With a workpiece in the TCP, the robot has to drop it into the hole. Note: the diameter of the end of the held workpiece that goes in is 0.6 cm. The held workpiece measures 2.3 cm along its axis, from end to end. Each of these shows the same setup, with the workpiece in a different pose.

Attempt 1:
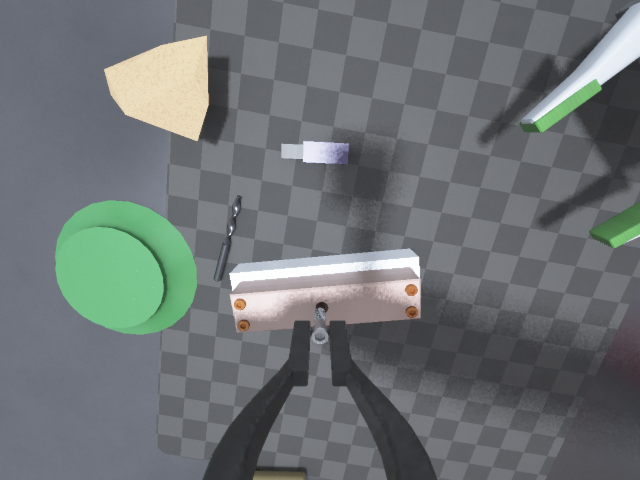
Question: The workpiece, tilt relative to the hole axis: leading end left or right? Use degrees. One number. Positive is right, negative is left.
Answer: -1

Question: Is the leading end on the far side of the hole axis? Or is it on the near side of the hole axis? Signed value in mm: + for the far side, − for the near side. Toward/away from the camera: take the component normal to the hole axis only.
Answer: 2
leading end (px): [319, 312]
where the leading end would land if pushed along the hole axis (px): [320, 310]
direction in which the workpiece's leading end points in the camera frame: [0.00, -0.27, 0.96]

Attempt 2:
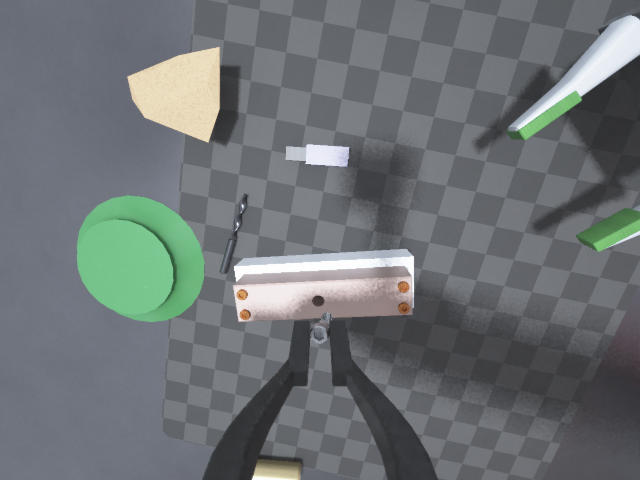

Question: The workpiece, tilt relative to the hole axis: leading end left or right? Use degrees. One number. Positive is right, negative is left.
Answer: 8

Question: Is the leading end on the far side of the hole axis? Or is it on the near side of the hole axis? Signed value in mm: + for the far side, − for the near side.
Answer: 3
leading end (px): [327, 317]
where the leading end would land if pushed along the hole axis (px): [327, 307]
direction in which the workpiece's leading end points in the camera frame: [0.20, -0.12, 0.97]

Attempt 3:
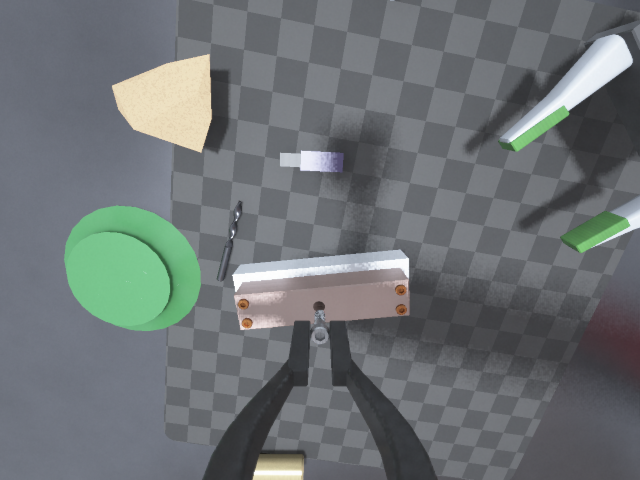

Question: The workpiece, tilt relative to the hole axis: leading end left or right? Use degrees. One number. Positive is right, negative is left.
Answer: 0

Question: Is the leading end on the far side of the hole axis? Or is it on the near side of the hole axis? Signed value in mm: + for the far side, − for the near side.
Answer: -4
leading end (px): [319, 314]
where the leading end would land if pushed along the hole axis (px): [319, 301]
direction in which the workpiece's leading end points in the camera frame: [0.00, -0.20, 0.98]

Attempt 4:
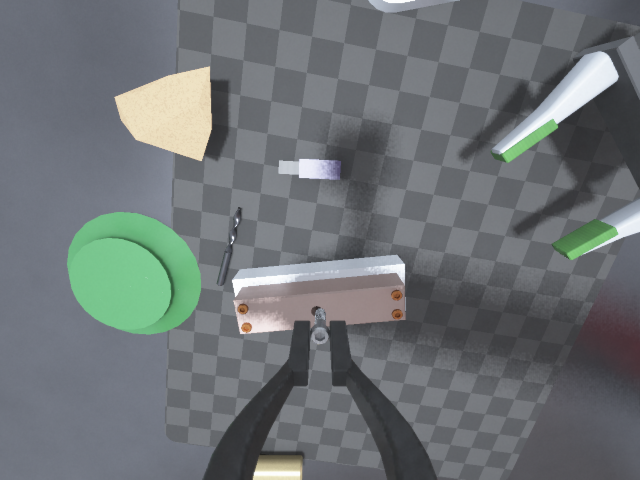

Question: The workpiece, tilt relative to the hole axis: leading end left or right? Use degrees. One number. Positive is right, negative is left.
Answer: 1

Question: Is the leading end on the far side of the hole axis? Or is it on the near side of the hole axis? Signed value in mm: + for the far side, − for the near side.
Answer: -9
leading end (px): [320, 312]
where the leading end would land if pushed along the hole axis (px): [320, 297]
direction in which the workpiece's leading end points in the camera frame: [0.02, -0.25, 0.97]
